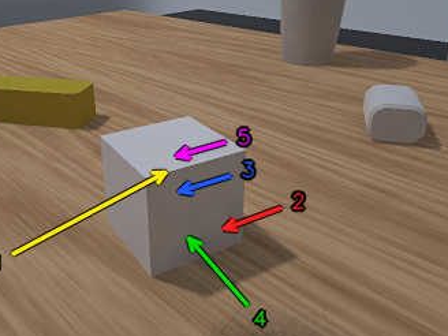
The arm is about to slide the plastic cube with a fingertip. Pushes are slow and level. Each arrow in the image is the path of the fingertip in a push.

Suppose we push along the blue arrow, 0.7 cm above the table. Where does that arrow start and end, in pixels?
From (229, 176) to (180, 191)

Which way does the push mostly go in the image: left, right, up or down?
left

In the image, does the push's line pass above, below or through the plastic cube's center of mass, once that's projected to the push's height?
Above it

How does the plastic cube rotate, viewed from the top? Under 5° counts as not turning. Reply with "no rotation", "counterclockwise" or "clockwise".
counterclockwise
